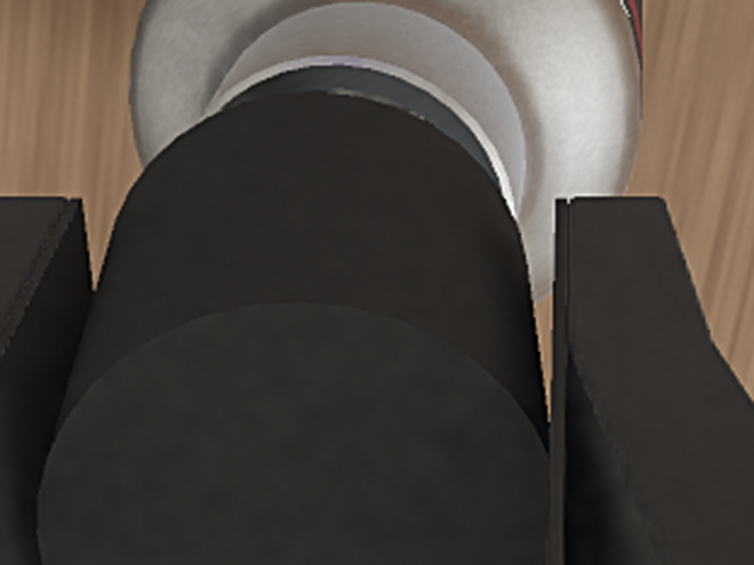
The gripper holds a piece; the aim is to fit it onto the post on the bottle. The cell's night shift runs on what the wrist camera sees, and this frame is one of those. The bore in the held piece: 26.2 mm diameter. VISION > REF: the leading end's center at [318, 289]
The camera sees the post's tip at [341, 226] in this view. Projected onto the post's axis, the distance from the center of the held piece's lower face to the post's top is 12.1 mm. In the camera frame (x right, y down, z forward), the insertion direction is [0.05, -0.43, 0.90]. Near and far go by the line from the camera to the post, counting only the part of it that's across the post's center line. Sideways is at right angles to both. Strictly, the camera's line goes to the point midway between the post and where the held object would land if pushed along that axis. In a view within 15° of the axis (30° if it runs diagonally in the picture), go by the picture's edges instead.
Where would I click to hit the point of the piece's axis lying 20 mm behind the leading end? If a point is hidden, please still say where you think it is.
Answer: [308, 435]
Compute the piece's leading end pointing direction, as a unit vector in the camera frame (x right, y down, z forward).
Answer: [-0.06, -0.48, 0.88]
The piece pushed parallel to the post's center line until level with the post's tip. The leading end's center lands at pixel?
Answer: [341, 226]
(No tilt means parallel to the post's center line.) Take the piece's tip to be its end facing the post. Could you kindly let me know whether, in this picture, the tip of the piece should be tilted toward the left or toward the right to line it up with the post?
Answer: The tip should be tilted toward the right.
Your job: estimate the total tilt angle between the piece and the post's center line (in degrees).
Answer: 7.0
